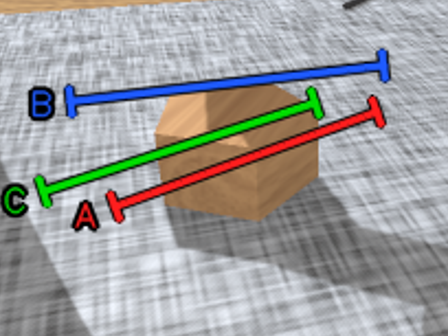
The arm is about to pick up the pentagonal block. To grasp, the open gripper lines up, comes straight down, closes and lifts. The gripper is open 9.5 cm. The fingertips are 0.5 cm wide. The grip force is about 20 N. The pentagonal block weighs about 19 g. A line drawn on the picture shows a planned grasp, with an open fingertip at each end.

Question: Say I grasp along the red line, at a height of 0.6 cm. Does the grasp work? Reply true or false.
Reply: true
